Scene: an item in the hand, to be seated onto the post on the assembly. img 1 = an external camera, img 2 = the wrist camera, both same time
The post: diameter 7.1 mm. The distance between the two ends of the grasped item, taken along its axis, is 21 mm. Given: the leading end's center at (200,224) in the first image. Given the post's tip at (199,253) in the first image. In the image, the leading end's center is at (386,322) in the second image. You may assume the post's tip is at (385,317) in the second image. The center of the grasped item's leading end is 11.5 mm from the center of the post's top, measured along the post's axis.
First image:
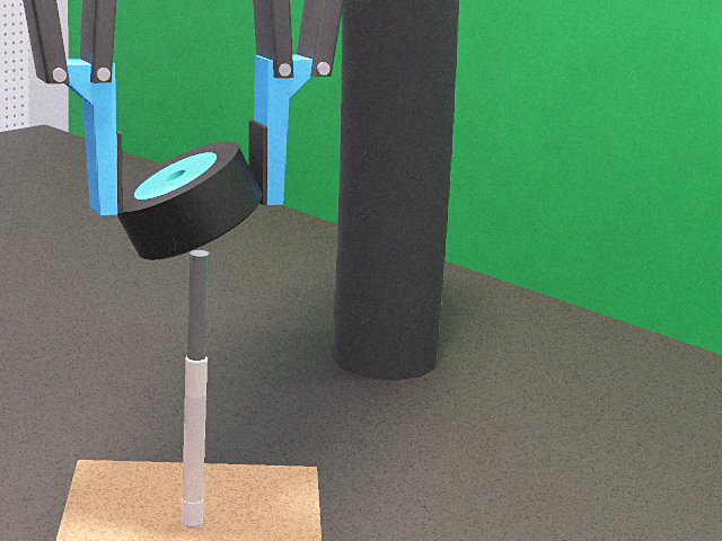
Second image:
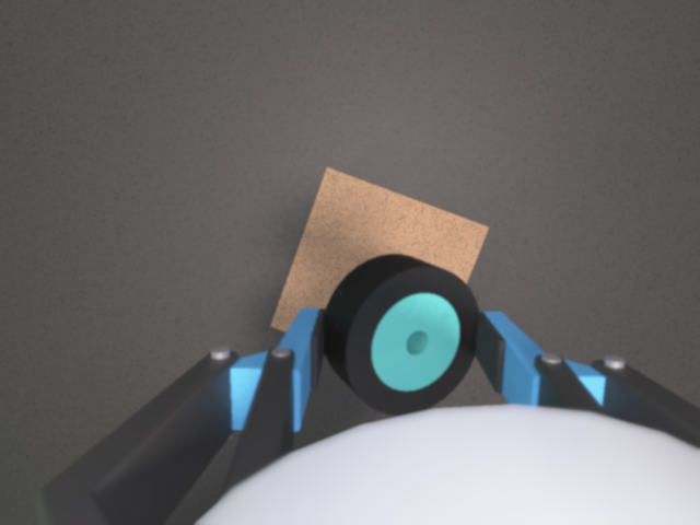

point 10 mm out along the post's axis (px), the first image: (200,227)
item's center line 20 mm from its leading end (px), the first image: (176,177)
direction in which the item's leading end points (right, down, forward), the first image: [0.40, 0.84, 0.36]
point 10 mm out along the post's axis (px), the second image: (386,322)
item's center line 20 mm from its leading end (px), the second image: (416,342)
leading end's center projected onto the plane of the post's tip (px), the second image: (385,315)
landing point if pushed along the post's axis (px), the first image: (199,253)
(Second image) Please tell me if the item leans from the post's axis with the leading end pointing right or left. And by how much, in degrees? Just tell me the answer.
left, 27 deg
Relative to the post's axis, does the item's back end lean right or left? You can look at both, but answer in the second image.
right
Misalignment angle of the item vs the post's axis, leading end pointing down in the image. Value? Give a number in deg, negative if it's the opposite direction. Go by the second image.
-7
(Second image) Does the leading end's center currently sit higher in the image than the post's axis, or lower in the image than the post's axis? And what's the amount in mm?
higher, 0.5 mm
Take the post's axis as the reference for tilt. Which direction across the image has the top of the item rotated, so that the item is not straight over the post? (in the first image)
Left
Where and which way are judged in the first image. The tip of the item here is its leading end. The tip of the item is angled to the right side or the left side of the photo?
It is angled to the right side.
